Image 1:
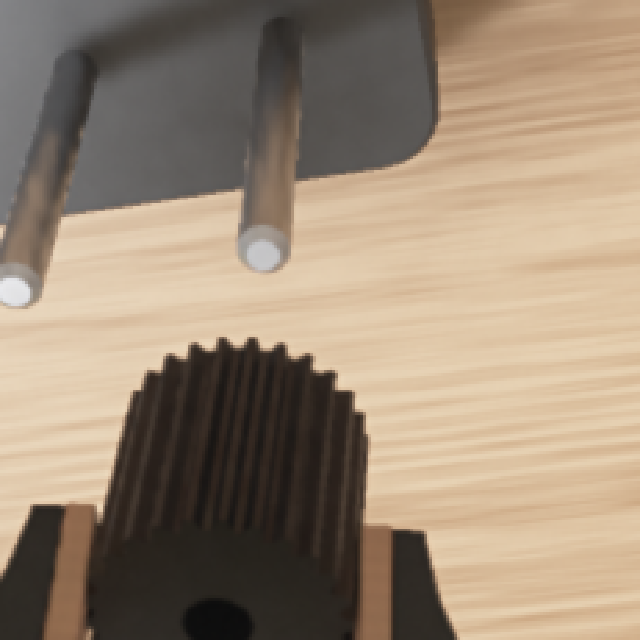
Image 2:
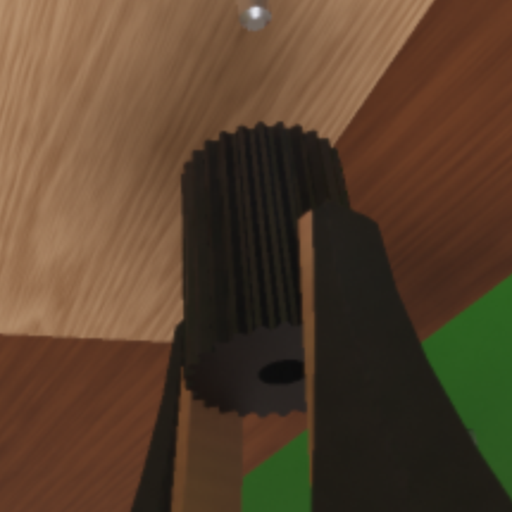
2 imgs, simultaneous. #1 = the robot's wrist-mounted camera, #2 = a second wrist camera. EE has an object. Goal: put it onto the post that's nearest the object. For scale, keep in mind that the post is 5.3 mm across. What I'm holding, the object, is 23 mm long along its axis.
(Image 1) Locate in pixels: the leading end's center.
(247, 438)

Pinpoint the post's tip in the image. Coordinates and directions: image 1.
(263, 255)

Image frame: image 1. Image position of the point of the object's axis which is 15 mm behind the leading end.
(229, 554)

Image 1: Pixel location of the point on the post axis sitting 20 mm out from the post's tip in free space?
(252, 373)

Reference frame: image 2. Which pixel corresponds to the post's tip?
(256, 23)

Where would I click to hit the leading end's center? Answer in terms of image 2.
(261, 173)

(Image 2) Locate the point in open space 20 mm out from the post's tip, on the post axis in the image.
(270, 135)

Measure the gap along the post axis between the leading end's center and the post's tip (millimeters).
26.3

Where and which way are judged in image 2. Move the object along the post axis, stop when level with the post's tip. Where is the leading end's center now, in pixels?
(243, 19)

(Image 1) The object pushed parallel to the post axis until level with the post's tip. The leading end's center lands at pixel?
(261, 277)

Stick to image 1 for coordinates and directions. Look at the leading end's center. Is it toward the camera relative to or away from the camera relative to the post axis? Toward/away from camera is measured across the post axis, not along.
away

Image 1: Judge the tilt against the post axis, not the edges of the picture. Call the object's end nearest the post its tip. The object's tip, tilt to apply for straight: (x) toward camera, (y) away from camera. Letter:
y

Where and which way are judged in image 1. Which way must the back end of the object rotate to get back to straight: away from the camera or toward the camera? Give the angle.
Toward the camera, 2.0°
